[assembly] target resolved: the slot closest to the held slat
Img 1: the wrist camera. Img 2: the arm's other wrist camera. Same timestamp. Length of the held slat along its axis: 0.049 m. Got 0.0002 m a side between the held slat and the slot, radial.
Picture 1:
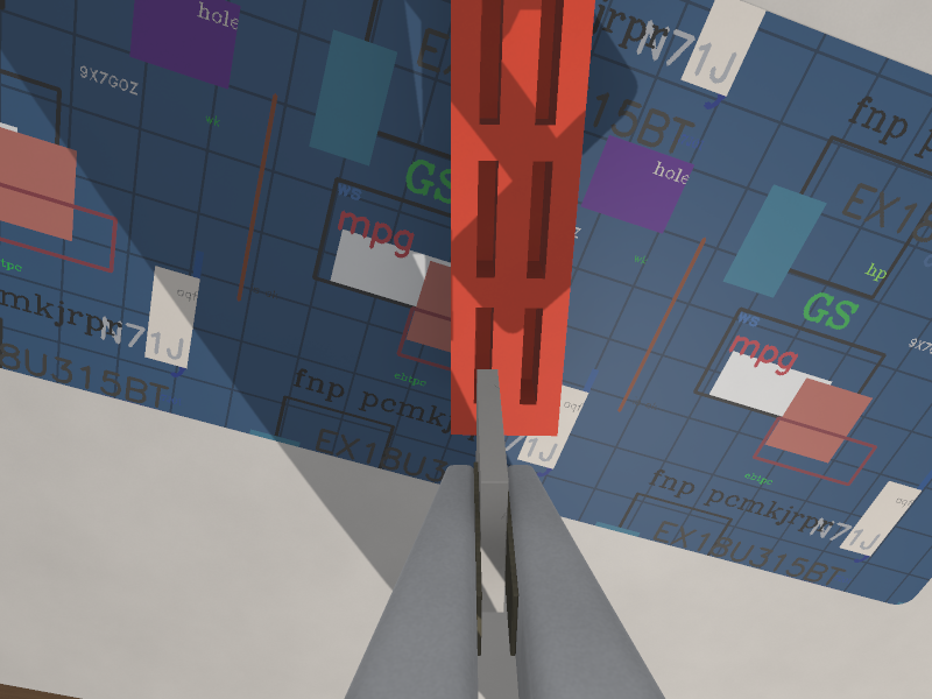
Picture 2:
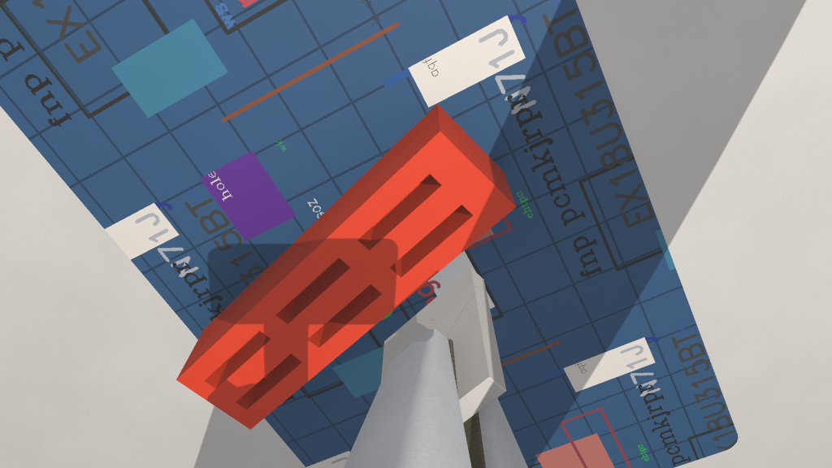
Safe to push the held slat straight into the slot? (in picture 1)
Yes. It's lined up and straight, so push it straight in.
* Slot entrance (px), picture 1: (483, 357)
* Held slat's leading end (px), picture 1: (486, 426)
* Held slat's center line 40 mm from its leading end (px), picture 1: (491, 522)
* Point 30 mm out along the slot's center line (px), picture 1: (485, 400)
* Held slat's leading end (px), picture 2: (432, 310)
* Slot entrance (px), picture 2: (430, 242)
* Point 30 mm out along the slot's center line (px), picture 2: (431, 285)
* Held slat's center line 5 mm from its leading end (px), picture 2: (433, 320)
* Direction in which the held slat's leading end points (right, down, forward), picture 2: [0.00, -0.44, 0.90]
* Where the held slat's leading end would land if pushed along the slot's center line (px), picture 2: (430, 242)
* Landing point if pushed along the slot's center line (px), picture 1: (483, 357)
